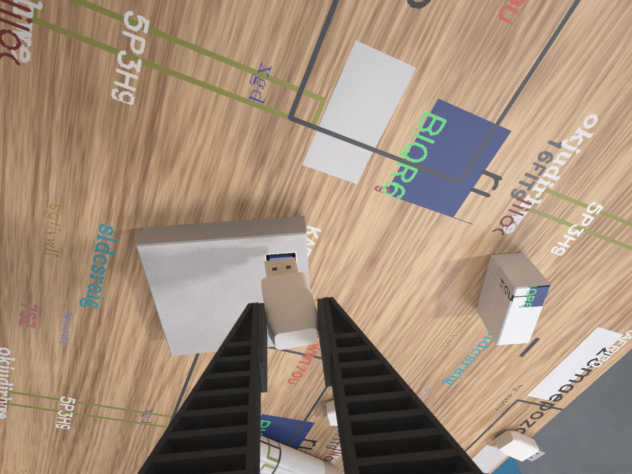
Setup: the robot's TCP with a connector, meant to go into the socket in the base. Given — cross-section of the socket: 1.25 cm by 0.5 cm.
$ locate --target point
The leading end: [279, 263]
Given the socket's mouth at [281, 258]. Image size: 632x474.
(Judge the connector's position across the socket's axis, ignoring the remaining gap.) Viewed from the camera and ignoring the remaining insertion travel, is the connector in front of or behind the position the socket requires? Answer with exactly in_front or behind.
in_front
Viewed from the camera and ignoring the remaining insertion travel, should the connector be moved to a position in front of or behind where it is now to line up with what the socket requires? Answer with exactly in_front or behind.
behind
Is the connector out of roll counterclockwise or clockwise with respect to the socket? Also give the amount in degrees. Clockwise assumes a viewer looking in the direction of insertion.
1° clockwise
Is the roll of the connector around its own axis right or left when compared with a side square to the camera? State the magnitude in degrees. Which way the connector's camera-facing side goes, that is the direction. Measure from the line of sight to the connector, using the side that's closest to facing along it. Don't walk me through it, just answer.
6° right
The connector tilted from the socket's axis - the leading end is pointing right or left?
left
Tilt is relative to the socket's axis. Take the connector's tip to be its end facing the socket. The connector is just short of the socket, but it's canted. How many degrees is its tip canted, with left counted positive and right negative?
+6°
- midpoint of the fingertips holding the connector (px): [291, 315]
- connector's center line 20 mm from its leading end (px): [287, 298]
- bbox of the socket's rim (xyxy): [265, 252, 296, 264]
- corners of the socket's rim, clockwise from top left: [265, 254], [295, 252], [296, 261], [266, 264]
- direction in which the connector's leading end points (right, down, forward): [-0.20, -0.57, 0.80]
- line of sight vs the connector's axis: 39°
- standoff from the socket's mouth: 11 mm
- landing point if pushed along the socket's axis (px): [279, 247]
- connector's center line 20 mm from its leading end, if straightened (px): [281, 297]
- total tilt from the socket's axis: 7°
